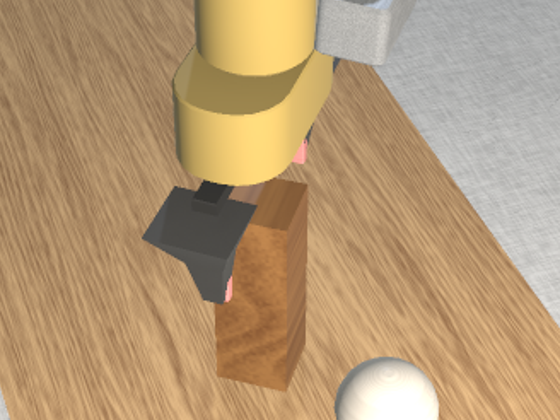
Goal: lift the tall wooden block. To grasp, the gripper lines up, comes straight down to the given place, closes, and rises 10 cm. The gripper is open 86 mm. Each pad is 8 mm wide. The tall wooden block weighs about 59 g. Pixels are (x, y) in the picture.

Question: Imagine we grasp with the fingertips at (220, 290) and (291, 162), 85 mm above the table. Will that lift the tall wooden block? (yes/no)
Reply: yes
